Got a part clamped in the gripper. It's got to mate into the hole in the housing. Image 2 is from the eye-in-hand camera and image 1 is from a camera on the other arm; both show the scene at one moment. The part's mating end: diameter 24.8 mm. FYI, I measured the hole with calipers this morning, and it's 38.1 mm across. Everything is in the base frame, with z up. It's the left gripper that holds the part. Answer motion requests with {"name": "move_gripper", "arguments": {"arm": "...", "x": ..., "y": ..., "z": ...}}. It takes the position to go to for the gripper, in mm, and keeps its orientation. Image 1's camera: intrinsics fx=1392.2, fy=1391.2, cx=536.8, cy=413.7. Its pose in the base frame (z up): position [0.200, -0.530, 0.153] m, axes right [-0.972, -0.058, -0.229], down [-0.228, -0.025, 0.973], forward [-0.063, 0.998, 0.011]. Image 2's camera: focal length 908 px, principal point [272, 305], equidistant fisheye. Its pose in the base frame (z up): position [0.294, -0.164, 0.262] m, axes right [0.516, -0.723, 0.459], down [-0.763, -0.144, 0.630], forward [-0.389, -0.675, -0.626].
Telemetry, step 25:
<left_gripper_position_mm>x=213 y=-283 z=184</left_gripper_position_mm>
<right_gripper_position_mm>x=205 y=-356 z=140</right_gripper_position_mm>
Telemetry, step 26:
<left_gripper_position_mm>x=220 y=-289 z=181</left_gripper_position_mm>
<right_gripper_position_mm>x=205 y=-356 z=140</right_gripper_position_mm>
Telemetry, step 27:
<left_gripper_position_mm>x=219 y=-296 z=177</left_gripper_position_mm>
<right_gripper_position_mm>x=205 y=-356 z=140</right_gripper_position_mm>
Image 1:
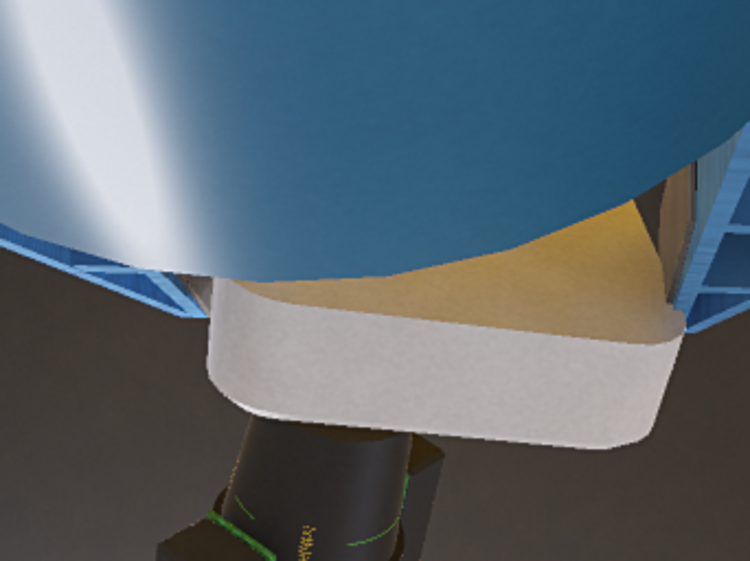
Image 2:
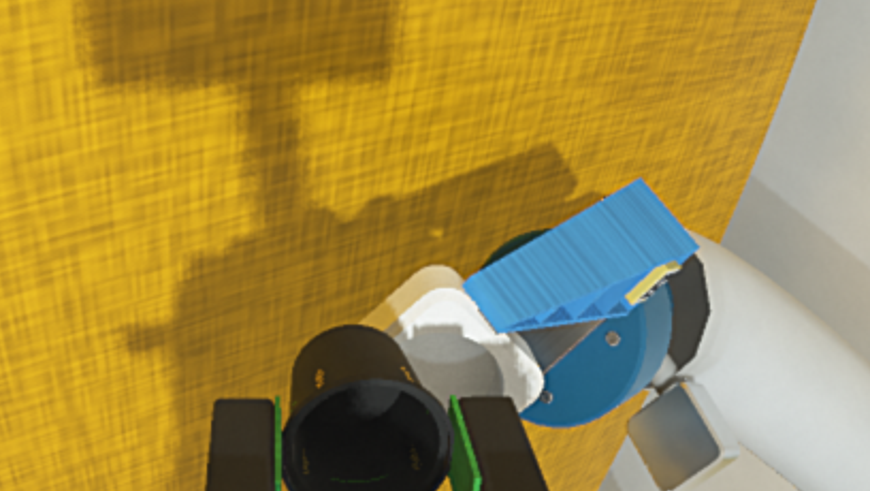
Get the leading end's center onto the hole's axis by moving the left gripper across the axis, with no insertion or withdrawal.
{"name": "move_gripper", "arguments": {"arm": "left", "x": 208, "y": -328, "z": 197}}
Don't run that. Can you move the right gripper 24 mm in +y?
{"name": "move_gripper", "arguments": {"arm": "right", "x": 205, "y": -332, "z": 140}}
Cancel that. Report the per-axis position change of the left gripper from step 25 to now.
x=6 y=-13 z=-7
